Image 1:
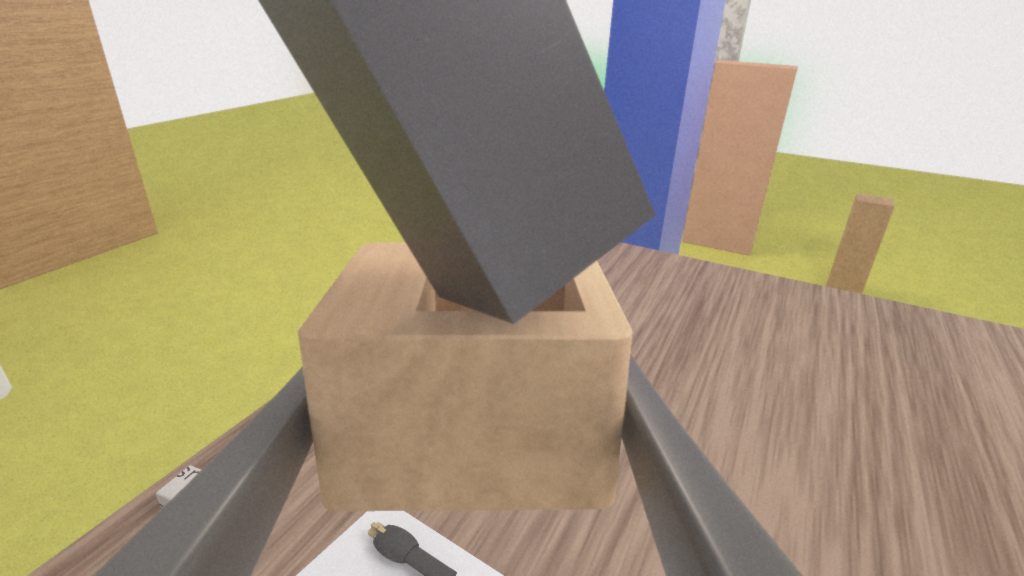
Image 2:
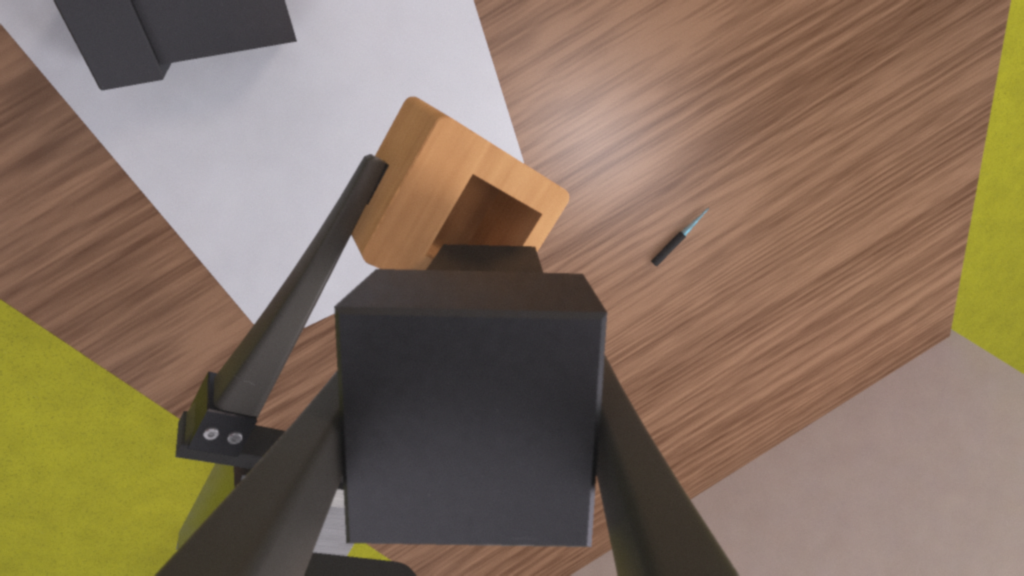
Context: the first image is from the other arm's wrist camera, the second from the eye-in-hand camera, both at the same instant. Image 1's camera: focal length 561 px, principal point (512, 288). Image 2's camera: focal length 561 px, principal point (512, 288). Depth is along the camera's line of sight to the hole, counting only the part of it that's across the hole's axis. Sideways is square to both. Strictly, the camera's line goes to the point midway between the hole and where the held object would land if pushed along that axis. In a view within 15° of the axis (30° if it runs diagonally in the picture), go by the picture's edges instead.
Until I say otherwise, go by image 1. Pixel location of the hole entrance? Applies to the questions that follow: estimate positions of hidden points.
(500, 280)
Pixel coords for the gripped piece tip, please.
(538, 259)
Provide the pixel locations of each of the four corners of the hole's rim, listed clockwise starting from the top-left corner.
(433, 256), (566, 257), (586, 311), (415, 311)
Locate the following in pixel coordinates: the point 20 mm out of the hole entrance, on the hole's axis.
(501, 189)
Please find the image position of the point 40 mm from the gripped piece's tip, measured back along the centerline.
(429, 49)
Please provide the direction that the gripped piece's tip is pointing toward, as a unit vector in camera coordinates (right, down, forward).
[0.45, 0.82, 0.35]
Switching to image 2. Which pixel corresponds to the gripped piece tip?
(488, 289)
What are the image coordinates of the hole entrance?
(485, 234)
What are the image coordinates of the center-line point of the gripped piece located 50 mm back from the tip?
(482, 334)
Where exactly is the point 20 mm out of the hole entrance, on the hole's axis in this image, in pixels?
(508, 256)
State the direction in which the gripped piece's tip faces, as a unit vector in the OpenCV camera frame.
[-0.01, -0.24, 0.97]
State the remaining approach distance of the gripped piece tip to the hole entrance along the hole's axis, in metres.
0.0102 m
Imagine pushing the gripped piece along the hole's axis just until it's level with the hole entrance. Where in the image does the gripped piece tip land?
(478, 277)
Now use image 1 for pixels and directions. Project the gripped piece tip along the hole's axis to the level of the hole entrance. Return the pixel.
(536, 310)
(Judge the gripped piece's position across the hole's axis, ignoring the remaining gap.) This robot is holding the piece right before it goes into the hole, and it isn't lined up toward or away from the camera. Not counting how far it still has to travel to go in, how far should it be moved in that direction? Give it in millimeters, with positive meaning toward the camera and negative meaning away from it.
-15.3 mm
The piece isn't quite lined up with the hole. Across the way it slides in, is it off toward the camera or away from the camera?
toward
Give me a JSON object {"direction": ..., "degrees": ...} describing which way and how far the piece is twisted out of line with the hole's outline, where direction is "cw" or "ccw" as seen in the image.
{"direction": "ccw", "degrees": 30}
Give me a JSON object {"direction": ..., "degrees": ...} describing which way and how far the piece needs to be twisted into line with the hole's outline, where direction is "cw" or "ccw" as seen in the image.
{"direction": "cw", "degrees": 30}
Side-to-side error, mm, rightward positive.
7.4 mm
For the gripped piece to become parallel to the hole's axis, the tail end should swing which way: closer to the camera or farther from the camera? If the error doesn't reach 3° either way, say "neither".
neither
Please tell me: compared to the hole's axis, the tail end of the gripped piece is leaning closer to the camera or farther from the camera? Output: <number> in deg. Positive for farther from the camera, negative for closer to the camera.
-2
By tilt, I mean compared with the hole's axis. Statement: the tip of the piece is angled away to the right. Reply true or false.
true
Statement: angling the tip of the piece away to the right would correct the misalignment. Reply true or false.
false
